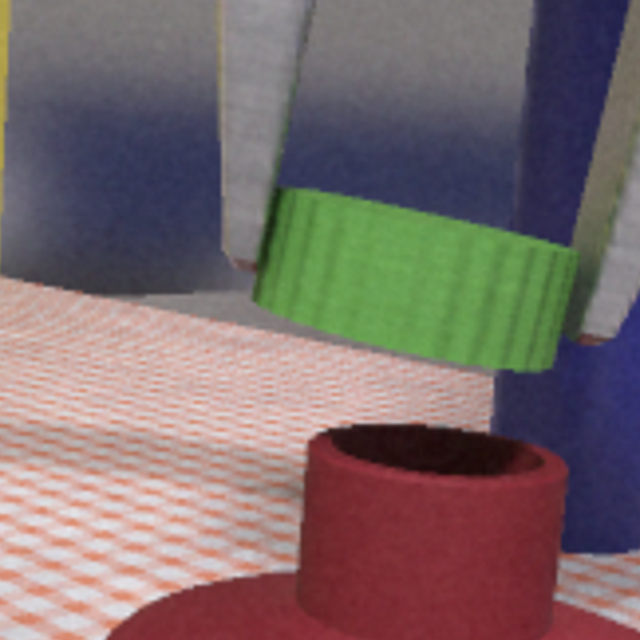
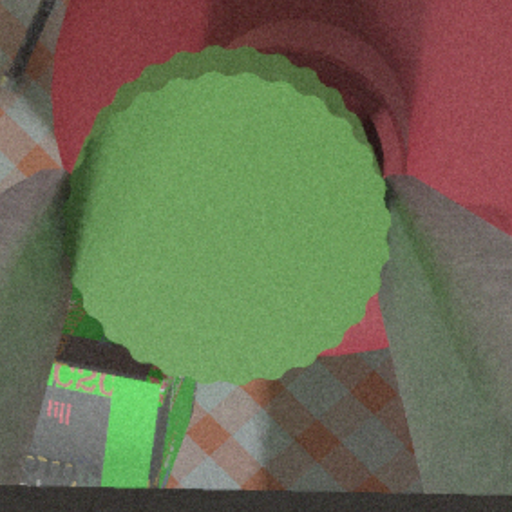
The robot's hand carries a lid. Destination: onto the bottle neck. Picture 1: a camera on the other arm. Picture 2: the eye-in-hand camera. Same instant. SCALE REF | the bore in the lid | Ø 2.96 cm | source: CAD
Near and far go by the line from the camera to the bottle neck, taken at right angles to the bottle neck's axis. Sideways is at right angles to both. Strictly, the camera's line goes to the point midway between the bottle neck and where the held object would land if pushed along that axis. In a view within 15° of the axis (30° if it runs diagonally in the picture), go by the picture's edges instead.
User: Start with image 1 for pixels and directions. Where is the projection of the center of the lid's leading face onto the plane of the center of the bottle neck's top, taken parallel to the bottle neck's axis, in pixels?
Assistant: (389, 446)
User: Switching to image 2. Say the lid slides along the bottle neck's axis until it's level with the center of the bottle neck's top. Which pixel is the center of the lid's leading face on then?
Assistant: (242, 160)
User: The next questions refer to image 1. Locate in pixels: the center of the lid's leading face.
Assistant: (400, 330)
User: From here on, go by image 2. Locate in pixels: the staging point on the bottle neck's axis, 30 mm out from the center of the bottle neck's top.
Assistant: (254, 250)
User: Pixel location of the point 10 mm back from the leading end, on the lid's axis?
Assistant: (226, 223)
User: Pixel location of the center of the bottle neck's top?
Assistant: (285, 164)
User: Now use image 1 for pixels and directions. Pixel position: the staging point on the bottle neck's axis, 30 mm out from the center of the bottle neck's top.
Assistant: (461, 183)
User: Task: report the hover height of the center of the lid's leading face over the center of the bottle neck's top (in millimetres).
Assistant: 13.3 mm
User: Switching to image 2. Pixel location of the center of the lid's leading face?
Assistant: (226, 193)
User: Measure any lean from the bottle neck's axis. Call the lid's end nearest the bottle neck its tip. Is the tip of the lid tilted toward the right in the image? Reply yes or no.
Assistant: no
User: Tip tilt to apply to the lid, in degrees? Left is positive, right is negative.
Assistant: -8°
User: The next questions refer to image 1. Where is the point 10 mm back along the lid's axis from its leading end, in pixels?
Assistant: (420, 242)
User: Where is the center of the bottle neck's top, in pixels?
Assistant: (436, 450)
